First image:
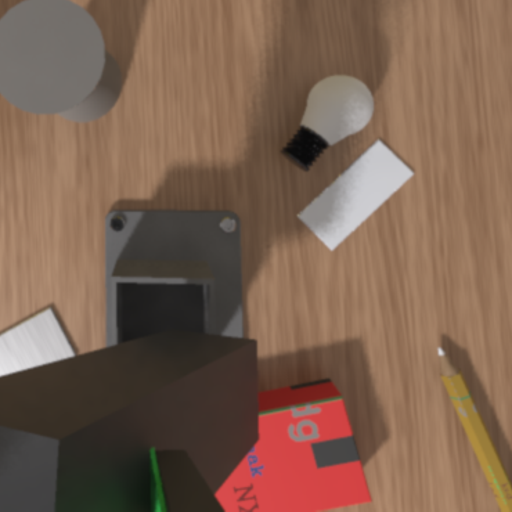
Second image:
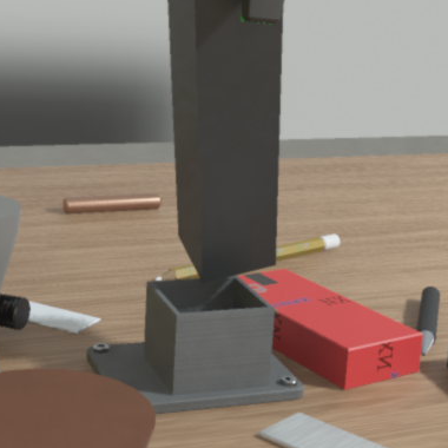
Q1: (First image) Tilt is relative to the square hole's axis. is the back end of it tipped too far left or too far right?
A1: left
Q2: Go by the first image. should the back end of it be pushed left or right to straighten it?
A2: right
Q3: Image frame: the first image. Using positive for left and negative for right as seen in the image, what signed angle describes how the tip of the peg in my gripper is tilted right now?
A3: -19°
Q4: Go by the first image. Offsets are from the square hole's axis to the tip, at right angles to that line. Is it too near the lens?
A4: No
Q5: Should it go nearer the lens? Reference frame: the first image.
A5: Yes
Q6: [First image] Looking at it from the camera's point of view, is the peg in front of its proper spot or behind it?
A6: behind
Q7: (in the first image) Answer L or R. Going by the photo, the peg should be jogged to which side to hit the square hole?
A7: L
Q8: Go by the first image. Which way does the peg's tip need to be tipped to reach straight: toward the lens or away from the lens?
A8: Toward the lens, by 15°.
